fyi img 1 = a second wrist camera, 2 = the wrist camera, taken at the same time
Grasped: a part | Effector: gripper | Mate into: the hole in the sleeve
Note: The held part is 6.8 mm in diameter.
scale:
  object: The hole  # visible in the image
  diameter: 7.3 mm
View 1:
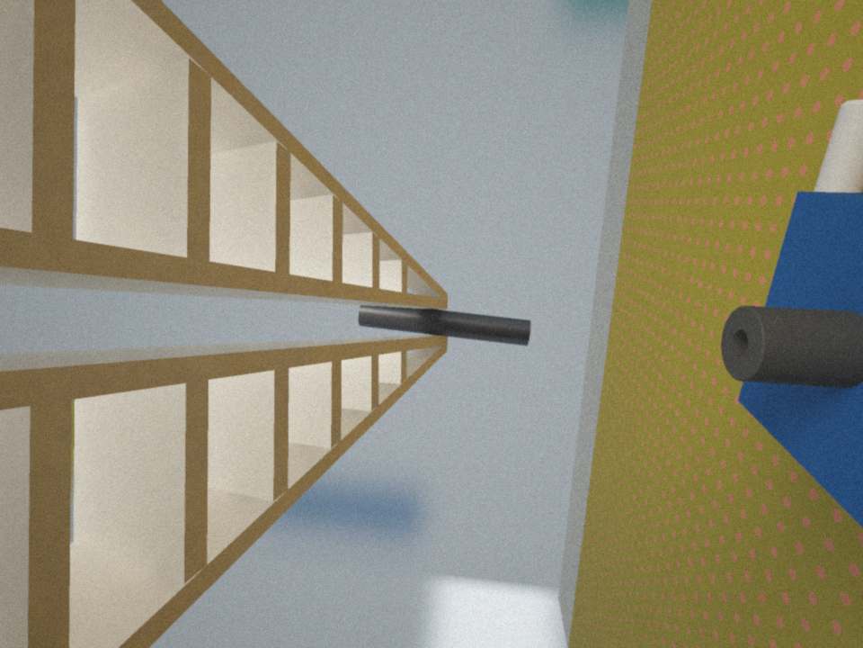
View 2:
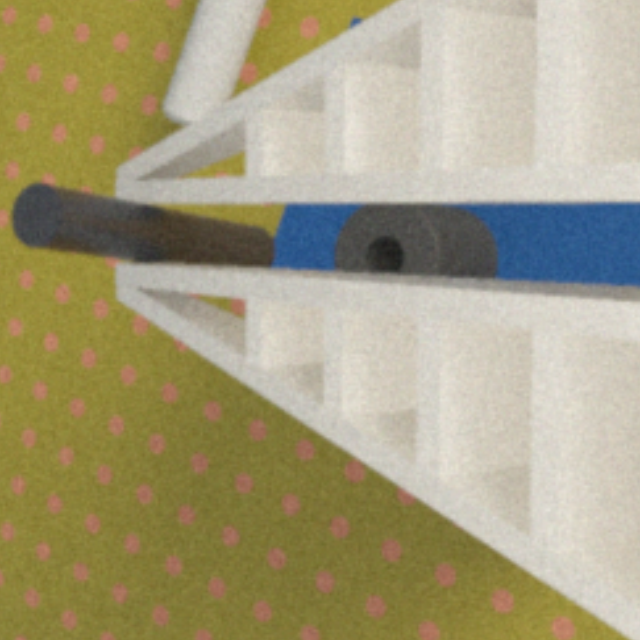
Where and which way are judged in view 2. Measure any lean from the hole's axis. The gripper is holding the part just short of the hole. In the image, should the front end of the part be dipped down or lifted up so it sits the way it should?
up
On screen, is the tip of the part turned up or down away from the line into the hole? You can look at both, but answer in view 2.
down
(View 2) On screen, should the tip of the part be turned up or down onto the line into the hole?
up
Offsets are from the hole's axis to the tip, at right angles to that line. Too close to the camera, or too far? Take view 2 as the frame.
Too close.
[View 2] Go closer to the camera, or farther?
Farther.
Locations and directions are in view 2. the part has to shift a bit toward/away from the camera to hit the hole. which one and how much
away, 9.4 mm
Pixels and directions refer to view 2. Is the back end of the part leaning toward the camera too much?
Yes
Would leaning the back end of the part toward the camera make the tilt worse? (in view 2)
Yes
